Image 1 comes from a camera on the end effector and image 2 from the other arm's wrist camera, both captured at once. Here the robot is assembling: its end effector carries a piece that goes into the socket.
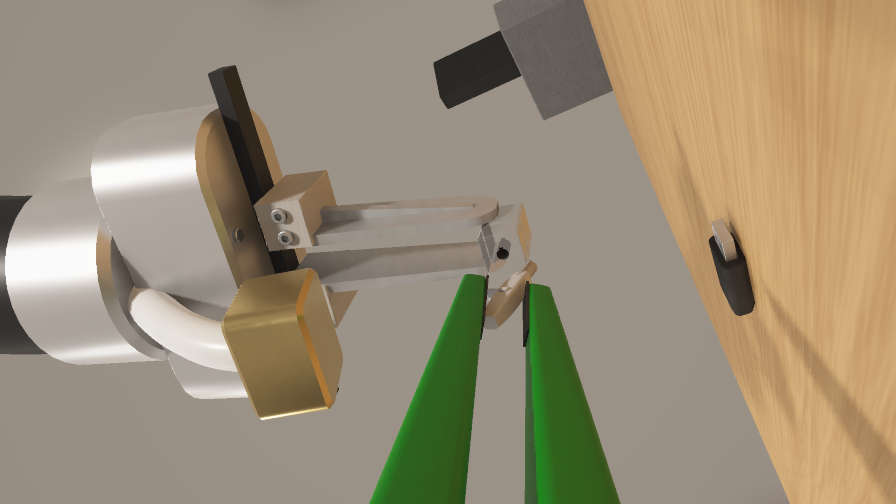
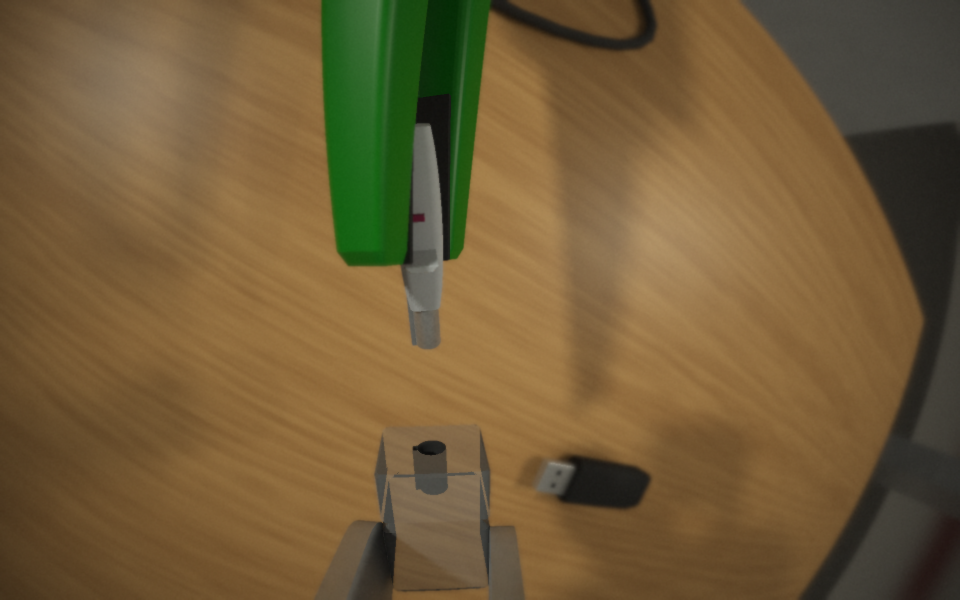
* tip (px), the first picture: (531, 266)
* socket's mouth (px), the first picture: (502, 254)
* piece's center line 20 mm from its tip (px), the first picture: (505, 301)
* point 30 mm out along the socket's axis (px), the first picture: (492, 305)
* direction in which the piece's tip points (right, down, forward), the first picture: [0.46, -0.46, 0.76]
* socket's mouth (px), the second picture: (431, 447)
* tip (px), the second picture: (428, 342)
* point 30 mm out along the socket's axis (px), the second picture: (423, 214)
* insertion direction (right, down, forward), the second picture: [0.00, 0.98, 0.20]
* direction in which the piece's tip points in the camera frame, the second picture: [0.01, 0.87, 0.49]
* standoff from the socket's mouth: 11.6 mm
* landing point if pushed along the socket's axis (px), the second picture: (431, 413)
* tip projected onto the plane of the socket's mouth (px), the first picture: (534, 248)
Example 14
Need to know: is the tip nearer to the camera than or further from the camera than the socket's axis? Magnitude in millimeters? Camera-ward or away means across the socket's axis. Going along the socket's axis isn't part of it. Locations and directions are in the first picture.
3.8 mm nearer
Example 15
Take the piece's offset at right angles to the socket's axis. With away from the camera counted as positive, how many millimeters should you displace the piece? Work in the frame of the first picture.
3.8 mm
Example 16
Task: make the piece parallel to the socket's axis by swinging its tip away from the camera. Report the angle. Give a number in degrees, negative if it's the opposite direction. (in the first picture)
4
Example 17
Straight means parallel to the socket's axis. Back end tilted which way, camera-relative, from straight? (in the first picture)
Away from the camera.
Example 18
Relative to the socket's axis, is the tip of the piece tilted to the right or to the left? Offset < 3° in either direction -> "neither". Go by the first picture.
right
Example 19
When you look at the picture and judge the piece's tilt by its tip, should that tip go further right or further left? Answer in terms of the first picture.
The tip should go further left.
